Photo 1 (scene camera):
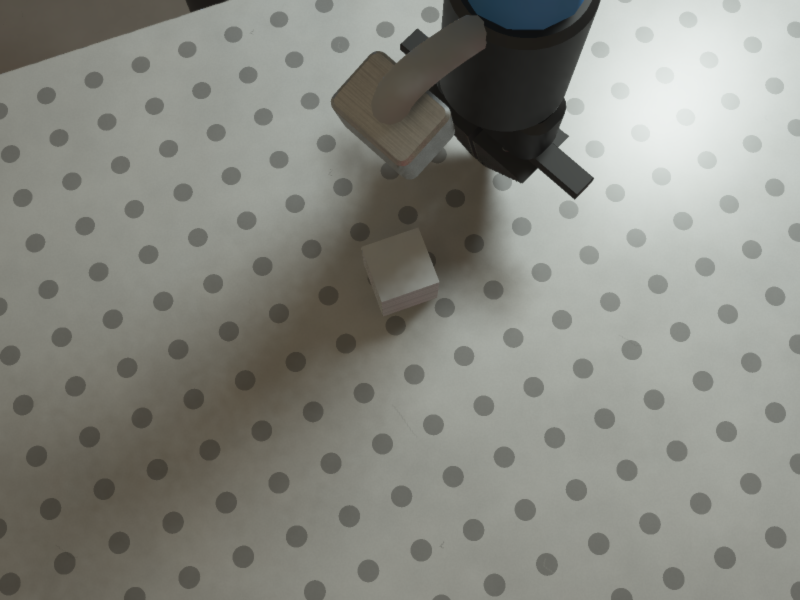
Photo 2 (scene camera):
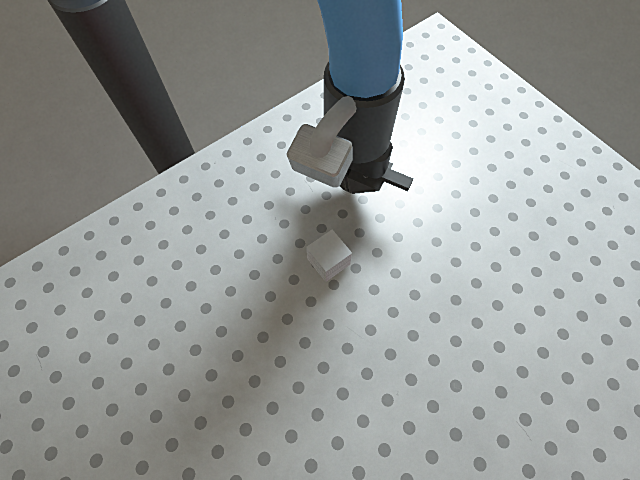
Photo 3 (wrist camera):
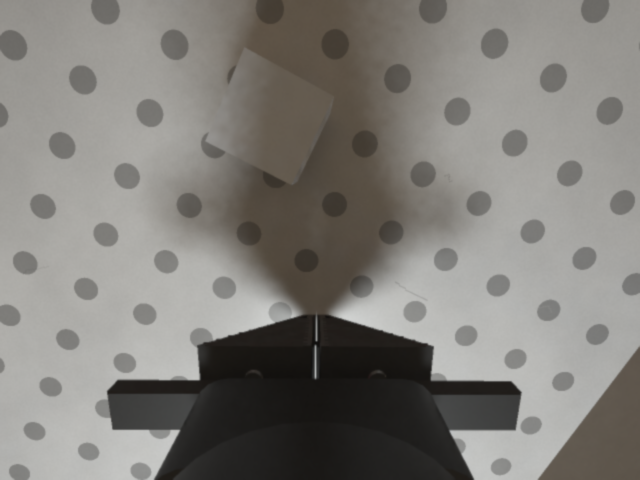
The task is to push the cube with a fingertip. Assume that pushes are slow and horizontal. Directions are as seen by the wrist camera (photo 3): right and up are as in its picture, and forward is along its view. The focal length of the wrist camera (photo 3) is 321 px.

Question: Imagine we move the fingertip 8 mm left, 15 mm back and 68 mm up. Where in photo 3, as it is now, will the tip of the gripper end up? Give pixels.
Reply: (294, 160)

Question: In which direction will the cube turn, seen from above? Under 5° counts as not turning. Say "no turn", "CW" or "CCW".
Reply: CCW

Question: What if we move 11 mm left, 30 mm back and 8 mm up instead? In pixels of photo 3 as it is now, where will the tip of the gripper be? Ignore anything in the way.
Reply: (283, 328)

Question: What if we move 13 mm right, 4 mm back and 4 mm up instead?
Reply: (348, 320)
